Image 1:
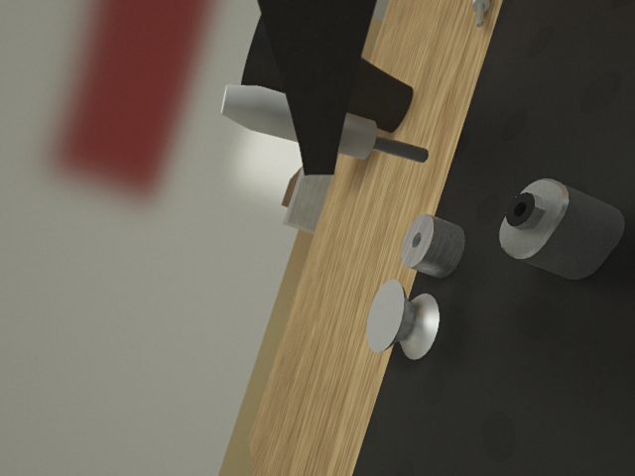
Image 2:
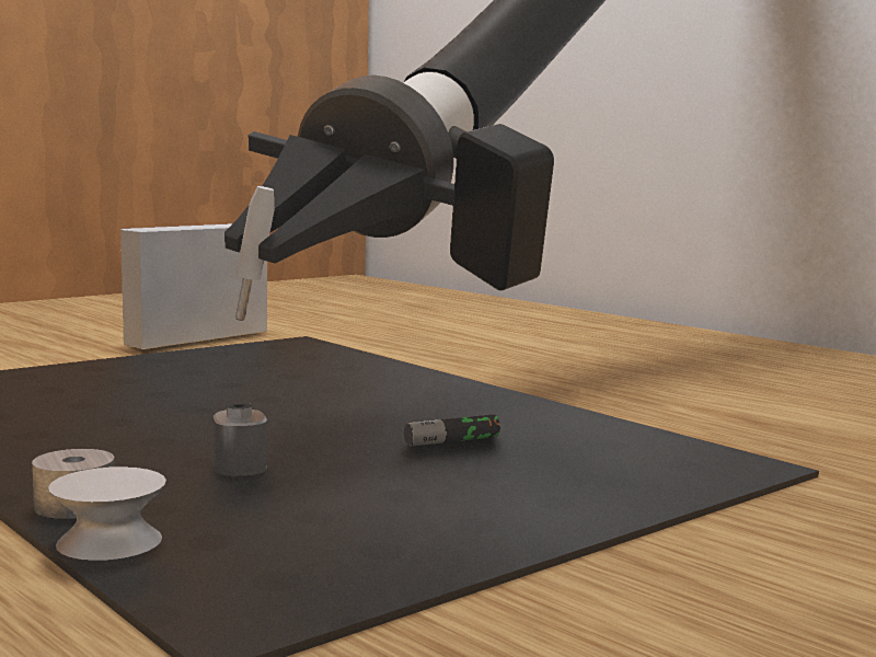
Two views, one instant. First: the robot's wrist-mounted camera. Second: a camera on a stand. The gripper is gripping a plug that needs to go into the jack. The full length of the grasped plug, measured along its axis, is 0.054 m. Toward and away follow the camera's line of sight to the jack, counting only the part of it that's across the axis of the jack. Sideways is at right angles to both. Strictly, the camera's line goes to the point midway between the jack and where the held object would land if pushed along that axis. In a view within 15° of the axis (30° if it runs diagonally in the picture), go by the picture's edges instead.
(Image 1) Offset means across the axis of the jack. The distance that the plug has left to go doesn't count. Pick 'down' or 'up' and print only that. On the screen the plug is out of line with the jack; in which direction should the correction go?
down
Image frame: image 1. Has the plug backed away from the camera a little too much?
No
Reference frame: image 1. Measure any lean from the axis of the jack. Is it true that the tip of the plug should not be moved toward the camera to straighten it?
No
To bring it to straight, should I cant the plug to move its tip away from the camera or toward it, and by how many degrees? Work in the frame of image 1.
Tip toward the camera, 10°
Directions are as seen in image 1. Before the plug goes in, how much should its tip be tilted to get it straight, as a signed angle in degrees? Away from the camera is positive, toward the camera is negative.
-10°
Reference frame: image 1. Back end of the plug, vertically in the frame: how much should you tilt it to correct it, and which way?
6°, up
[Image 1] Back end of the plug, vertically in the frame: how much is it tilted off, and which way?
6°, down
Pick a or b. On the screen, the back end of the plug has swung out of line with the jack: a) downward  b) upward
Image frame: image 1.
a
